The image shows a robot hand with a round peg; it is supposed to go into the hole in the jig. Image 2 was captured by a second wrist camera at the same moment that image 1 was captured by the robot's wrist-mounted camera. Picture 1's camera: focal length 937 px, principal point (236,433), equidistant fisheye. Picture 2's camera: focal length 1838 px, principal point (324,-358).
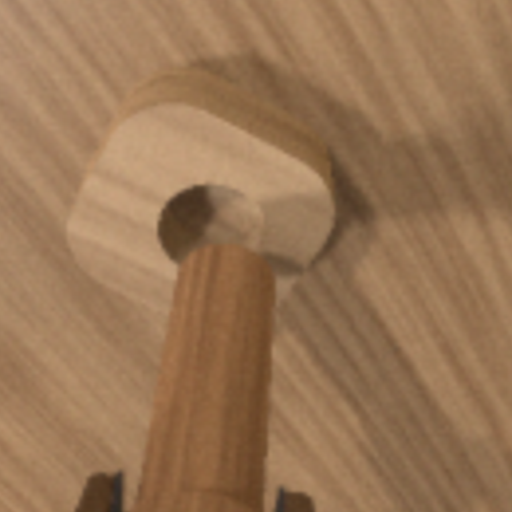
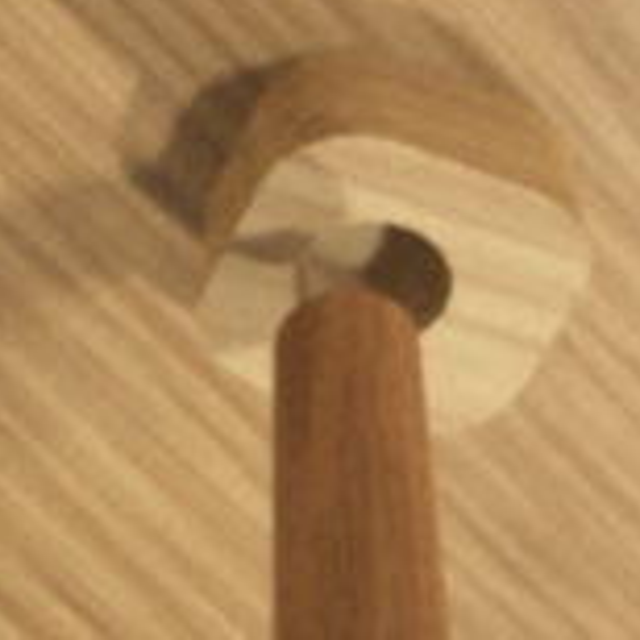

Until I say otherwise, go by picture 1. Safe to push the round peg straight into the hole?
Not yet. Swing the round peg's rear end 2 degrees closer to the camera, pivoting on its tip. Move the round peg 2.6 mm left and 1.8 mm closer to the camera. Then slide it straight in.
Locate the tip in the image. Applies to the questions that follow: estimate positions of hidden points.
(226,281)
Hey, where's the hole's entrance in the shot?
(211,231)
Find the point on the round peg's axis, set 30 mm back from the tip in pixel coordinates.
(206,453)
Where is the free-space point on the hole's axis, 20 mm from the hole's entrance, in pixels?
(200,320)
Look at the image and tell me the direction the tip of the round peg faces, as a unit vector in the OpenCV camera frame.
[0.06, -0.71, 0.70]
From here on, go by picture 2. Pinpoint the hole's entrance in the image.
(372,285)
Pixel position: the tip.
(346,343)
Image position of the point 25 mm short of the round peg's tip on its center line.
(358,586)
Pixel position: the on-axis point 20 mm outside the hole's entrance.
(380,462)
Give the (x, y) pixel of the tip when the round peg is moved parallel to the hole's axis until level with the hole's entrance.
(344,270)
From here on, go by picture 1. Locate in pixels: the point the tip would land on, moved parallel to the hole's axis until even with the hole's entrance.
(229,244)
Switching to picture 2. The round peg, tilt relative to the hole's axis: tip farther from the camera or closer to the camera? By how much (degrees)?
Farther, 2 degrees
